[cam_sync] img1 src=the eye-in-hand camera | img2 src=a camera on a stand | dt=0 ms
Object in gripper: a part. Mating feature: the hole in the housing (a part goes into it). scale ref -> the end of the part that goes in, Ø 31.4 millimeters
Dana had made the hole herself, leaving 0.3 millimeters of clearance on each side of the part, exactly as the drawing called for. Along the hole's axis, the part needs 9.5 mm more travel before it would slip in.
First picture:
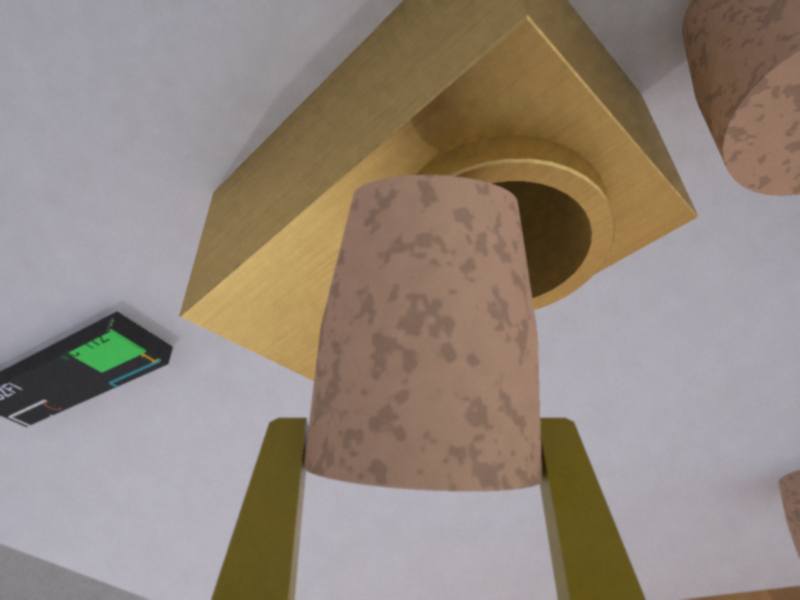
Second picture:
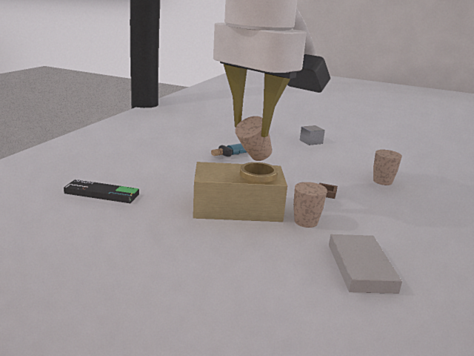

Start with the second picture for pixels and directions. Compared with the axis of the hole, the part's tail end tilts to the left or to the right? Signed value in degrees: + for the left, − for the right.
22
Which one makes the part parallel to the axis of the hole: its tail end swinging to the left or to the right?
Right
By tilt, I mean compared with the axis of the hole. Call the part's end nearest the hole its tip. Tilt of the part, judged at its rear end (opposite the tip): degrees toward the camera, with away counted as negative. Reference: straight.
24°
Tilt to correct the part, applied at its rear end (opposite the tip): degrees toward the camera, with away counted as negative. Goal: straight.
-24°
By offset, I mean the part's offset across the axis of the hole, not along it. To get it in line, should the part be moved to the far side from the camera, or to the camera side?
To the camera side, 24.1 mm.
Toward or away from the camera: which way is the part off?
Away from the camera
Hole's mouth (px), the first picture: [503, 249]
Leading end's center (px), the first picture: [434, 202]
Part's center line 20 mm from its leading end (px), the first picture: [428, 335]
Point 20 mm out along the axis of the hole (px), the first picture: [517, 336]
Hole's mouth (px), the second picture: [259, 168]
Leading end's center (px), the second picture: [261, 152]
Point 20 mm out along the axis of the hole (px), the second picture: [260, 151]
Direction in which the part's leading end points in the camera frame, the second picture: [0.35, 0.66, 0.66]
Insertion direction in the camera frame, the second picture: [-0.06, 0.92, 0.40]
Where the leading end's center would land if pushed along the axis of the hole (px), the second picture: [260, 160]
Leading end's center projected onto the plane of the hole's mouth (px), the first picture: [431, 163]
